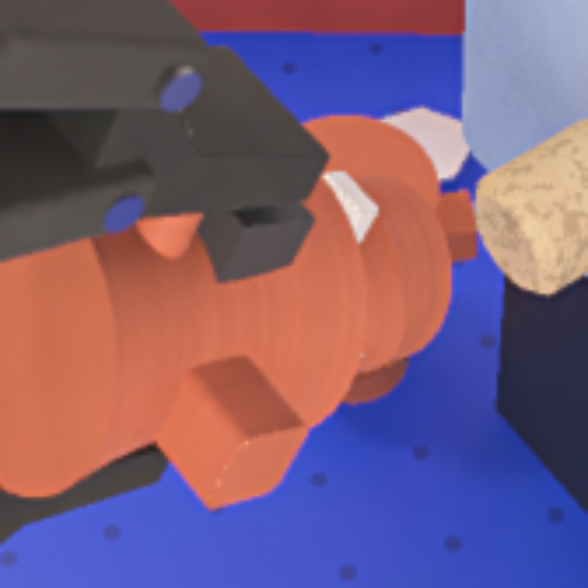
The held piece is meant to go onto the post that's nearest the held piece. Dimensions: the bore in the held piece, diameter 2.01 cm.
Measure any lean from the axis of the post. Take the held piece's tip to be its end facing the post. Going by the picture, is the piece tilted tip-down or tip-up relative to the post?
tip-down

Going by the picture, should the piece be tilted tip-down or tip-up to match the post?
tip-up

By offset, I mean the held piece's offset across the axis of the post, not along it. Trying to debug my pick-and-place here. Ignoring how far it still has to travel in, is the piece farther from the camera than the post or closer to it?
Closer

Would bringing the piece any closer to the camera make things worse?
Yes

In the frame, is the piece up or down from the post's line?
It's up from the line in the frame.

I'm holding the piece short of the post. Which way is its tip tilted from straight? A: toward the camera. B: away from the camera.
B

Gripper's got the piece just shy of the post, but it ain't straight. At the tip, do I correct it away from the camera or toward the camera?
Toward

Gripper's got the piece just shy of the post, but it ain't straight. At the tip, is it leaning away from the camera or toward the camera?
Away
